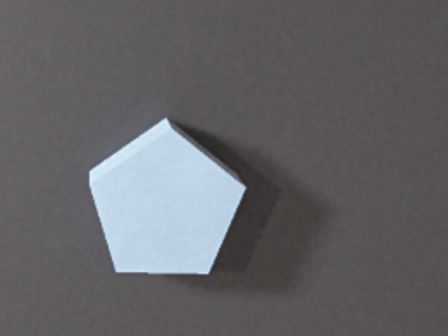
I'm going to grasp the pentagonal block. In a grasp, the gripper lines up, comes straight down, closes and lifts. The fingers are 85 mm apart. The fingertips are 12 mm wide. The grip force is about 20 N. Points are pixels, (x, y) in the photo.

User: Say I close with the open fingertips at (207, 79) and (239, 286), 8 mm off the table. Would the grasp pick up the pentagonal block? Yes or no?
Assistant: No
